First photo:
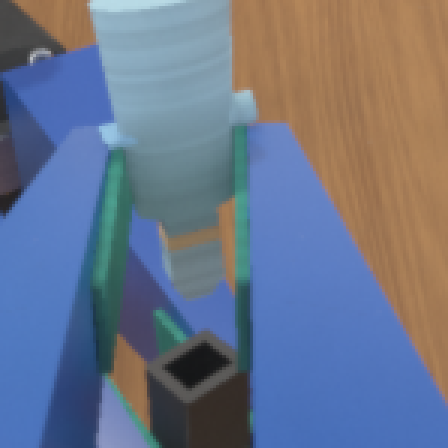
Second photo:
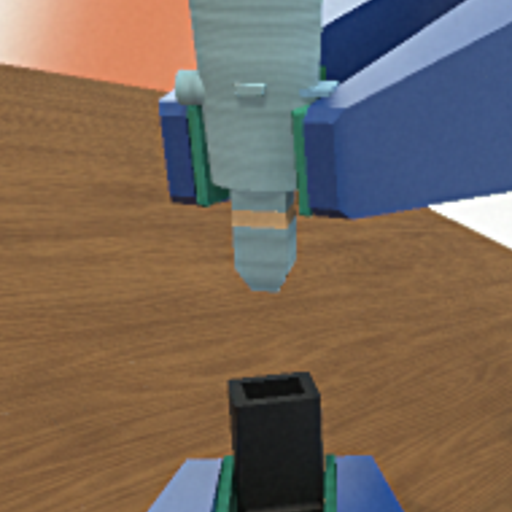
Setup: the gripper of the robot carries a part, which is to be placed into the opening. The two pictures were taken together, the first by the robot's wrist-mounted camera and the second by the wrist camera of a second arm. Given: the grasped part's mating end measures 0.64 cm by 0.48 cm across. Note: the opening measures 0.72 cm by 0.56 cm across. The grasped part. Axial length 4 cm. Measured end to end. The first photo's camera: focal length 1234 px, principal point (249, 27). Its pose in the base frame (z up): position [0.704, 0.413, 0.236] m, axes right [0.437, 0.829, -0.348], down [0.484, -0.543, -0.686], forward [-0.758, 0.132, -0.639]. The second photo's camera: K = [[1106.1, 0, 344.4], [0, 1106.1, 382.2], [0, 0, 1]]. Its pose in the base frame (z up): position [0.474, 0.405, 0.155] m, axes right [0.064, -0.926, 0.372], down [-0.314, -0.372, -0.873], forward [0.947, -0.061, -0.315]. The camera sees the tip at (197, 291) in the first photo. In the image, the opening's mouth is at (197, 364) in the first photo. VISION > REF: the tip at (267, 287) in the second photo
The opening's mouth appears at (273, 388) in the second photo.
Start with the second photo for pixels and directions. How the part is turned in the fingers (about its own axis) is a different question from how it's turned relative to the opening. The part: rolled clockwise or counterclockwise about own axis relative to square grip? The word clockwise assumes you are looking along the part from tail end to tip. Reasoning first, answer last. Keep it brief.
Across its tip, its midline runs from (254, 286) to (280, 288)
Square in the fingers, that would run from (256, 285) to (278, 290)
So it's rolled about 18° counterclockwise
Final answer: counterclockwise
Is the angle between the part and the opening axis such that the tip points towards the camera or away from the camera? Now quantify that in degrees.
away, 5°
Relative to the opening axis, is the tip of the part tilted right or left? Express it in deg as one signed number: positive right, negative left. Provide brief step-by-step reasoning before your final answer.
Tip at (267, 287)
30 mm back along its center line: (256, 28)
If it were straight, that would be at (251, 25)
The difference has a component of 4.5 px right
At about 9.24 px/mm, that's 4.5 / 9.24 = 0.5 mm
Its tail end leans asin(0.5 / 30) = 1° that way, so its tip points left
Final answer: -1
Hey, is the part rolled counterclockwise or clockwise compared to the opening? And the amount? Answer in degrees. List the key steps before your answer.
Across its tip, its midline runs from (254, 286) to (280, 288)
Matched to the opening, that would run from (254, 288) to (280, 286)
So it's rolled about 23° clockwise
Final answer: clockwise, 23°
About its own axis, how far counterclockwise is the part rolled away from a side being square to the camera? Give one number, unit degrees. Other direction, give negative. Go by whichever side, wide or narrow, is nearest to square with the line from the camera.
-15
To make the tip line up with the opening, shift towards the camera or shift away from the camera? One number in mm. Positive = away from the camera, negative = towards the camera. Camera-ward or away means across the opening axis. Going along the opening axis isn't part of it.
-1.0
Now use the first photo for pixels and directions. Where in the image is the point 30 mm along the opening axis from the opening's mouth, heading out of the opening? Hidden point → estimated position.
(186, 170)
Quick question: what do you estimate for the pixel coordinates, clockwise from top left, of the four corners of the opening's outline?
(161, 366), (205, 339), (233, 362), (189, 390)
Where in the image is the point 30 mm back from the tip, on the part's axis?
(170, 73)
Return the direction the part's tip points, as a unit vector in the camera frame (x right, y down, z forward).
[0.08, 0.90, 0.42]
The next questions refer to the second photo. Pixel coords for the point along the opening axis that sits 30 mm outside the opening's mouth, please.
(258, 143)
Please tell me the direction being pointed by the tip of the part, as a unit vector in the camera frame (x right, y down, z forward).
[0.01, 0.89, 0.46]
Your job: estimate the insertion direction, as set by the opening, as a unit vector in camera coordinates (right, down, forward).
[0.03, 0.92, 0.38]
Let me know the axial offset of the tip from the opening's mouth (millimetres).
12.6 mm
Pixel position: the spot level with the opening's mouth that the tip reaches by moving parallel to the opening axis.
(273, 385)
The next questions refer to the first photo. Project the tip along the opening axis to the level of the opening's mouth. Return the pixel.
(201, 369)
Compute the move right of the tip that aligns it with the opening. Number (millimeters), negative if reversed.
-0.5
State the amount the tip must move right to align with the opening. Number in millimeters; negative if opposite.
-0.5
